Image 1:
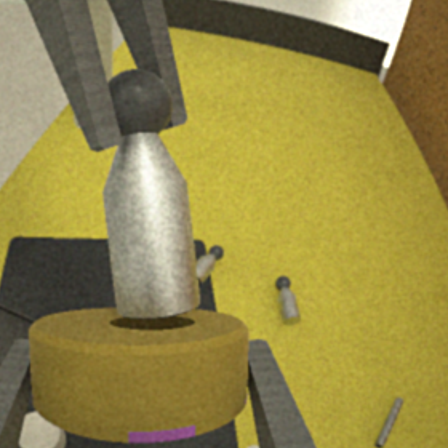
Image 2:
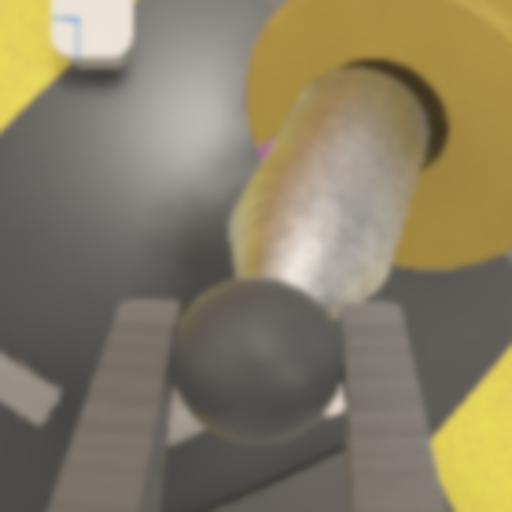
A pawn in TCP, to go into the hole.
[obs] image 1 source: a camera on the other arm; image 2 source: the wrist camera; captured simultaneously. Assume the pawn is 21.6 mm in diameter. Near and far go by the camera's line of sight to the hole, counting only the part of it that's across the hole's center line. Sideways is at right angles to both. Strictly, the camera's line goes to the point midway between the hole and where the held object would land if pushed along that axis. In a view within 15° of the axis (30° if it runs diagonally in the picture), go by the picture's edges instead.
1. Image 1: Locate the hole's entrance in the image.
(152, 322)

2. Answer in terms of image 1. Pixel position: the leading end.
(159, 307)

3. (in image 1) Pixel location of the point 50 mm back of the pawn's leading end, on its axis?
(136, 116)

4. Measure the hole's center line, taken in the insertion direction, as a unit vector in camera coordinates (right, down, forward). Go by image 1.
[0.01, 0.99, -0.11]

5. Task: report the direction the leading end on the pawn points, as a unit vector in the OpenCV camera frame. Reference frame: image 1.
[0.12, 0.99, -0.01]

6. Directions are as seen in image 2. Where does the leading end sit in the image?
(361, 126)

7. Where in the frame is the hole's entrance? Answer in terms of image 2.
(383, 119)

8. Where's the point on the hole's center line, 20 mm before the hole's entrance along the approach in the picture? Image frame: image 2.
(335, 184)

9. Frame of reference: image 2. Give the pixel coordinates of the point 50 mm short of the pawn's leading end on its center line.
(265, 343)

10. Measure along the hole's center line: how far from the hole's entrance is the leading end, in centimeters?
0.34 cm

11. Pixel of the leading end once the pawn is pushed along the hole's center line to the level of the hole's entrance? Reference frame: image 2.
(368, 116)

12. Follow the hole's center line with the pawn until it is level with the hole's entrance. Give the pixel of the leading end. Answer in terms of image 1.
(159, 320)

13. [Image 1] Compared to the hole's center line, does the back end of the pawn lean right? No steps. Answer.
No

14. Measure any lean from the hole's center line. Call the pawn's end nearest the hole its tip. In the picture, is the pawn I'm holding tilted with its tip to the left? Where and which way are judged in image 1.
No

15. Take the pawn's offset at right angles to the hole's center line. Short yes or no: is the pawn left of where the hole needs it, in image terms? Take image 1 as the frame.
No

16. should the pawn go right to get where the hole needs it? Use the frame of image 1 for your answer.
no

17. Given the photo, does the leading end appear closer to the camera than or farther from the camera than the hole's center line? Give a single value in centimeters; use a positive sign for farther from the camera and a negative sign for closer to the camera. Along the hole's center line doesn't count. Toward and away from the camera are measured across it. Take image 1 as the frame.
0.18

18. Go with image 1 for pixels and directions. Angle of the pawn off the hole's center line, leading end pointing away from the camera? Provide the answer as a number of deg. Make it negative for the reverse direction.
6
